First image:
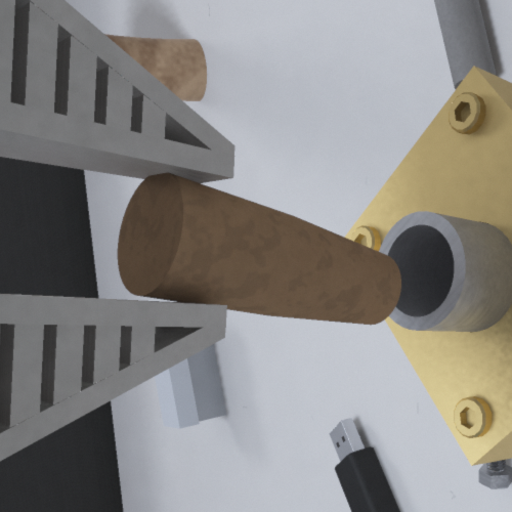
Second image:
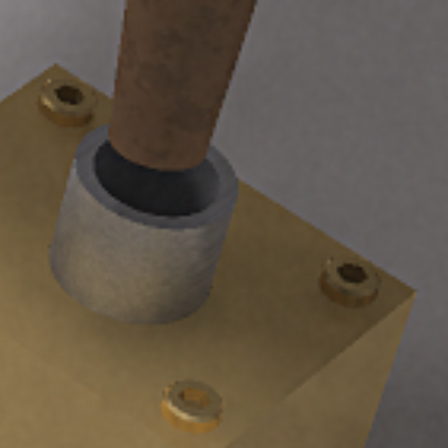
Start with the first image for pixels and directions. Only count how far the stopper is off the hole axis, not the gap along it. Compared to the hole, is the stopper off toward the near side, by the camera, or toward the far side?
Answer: Toward the far side, 2 mm.
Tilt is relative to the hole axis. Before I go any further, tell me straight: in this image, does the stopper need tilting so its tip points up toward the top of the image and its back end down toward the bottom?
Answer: Yes
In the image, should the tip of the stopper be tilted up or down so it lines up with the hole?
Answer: up
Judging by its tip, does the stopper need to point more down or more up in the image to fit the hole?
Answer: up
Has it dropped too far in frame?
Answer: Yes
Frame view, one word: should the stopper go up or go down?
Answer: up
